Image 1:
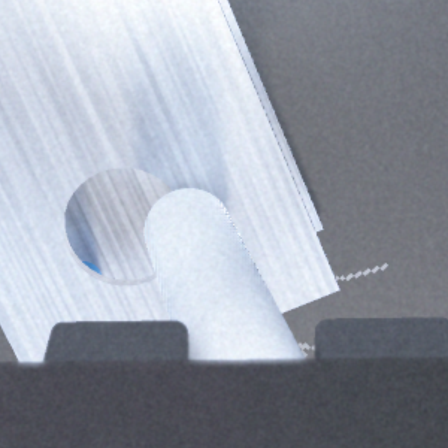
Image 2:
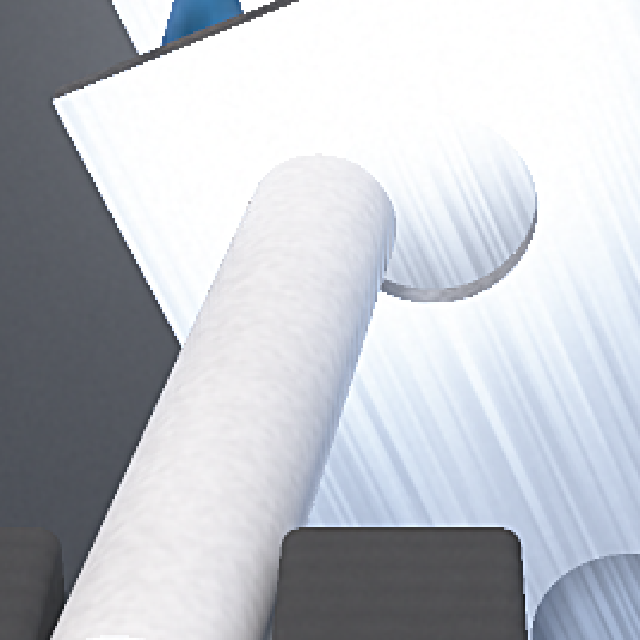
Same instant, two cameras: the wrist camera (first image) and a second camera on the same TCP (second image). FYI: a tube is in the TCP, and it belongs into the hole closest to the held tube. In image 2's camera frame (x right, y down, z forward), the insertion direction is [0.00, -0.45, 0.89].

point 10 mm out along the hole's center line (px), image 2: (432, 286)
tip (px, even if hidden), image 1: (186, 228)
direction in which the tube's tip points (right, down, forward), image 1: [-0.12, -0.36, 0.93]
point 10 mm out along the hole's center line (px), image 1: (119, 257)
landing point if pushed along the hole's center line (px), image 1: (186, 226)
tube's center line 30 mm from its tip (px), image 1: (229, 329)
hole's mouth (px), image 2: (432, 209)
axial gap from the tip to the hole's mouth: 0.7 mm
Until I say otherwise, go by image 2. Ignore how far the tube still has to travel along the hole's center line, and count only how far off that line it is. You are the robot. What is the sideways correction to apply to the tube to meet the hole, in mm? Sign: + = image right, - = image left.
+6.4 mm
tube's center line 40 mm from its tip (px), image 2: (176, 605)
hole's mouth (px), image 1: (124, 227)
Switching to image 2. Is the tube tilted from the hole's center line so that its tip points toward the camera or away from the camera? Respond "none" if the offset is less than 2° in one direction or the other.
none
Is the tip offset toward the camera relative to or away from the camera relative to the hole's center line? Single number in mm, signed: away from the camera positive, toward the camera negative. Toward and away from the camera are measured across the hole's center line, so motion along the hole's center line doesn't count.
0.4
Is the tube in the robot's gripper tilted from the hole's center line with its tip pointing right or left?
right
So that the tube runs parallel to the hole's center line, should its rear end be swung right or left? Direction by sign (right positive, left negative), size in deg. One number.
7
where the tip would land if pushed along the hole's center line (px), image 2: (325, 211)
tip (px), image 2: (324, 215)
